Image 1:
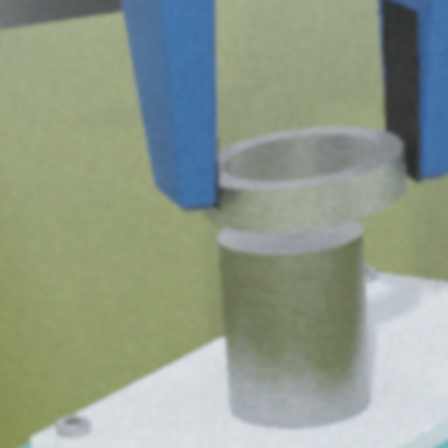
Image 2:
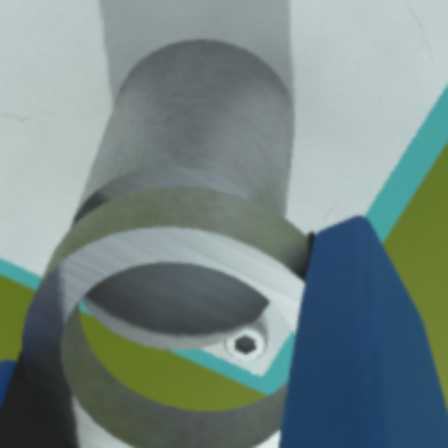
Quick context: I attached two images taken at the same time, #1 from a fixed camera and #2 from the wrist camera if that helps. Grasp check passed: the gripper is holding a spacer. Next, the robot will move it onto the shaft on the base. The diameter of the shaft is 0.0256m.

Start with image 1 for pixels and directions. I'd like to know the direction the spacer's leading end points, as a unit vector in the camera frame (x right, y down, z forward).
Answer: [0.14, 0.91, 0.38]
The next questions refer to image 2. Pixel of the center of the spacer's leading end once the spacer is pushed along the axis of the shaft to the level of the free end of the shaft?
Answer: (201, 280)
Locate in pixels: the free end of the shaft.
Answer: (173, 260)
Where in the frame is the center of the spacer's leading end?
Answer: (194, 317)
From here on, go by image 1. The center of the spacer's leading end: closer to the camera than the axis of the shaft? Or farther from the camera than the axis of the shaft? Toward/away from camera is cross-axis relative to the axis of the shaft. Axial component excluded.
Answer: closer
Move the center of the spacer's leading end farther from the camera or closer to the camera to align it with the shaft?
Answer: farther
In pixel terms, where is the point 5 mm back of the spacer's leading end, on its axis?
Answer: (301, 171)
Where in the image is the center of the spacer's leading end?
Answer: (305, 199)
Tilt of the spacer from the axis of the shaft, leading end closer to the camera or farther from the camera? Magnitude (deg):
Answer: 1.5° farther
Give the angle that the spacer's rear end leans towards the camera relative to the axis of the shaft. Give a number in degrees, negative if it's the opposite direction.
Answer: 1.5
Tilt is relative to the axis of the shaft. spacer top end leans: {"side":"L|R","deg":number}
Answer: {"side":"L","deg":3.8}
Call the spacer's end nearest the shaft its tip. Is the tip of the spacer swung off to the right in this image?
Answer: Yes.
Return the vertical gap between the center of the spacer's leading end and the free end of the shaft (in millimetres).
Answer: 6.8
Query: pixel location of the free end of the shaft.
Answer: (290, 232)
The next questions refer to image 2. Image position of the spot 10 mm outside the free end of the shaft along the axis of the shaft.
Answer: (161, 314)
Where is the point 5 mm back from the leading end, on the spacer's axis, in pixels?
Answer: (186, 347)
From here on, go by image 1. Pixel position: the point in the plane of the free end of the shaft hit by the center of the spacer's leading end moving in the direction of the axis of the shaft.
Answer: (307, 236)
